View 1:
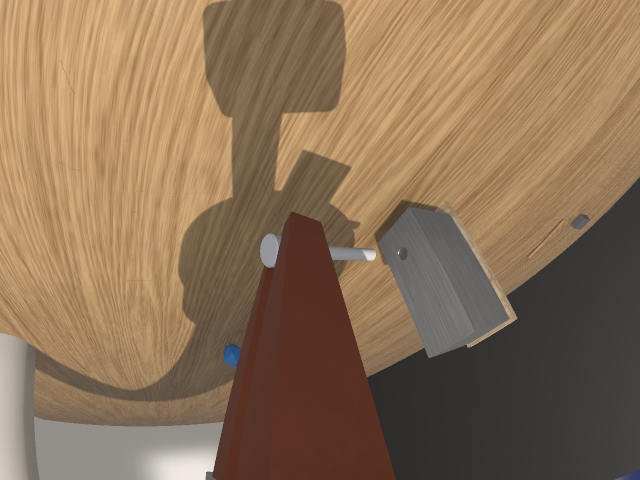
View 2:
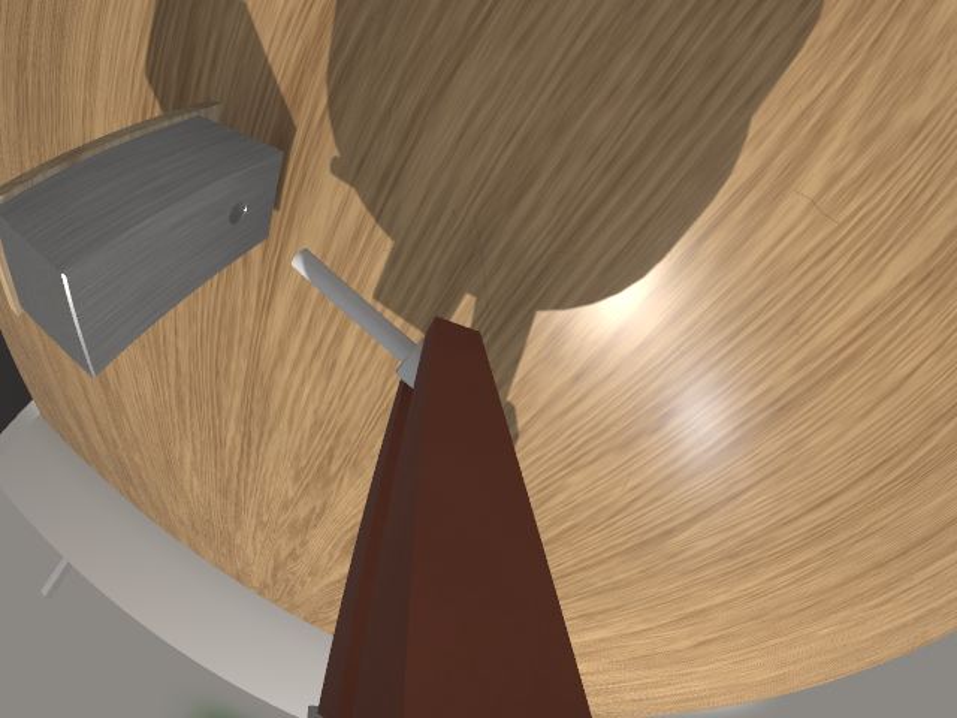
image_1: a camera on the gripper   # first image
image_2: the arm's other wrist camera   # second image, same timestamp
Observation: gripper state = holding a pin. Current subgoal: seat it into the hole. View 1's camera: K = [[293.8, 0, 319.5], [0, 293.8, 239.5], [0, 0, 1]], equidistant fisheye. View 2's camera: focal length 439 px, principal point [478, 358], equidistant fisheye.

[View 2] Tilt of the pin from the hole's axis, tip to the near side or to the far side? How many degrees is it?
1° to the near side

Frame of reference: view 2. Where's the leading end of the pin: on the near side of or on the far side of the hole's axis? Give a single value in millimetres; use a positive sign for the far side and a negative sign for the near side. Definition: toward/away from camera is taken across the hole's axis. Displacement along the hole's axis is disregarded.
-1

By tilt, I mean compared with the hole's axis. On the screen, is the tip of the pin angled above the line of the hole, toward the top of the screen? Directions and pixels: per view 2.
Yes

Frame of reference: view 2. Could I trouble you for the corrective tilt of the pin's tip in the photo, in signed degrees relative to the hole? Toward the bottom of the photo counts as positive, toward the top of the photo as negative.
+12°
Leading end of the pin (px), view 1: [371, 254]
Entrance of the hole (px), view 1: [402, 253]
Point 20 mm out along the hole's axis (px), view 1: [371, 252]
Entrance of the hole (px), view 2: [238, 213]
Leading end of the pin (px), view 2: [299, 257]
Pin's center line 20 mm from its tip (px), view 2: [360, 310]
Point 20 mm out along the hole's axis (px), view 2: [298, 245]
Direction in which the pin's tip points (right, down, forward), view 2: [-0.75, -0.65, -0.09]
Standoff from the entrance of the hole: 22 mm
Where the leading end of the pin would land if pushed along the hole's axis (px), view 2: [232, 220]
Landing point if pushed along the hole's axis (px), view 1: [406, 255]

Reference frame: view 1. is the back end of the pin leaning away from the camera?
no

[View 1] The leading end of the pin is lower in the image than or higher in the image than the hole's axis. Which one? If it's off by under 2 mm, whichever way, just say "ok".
ok
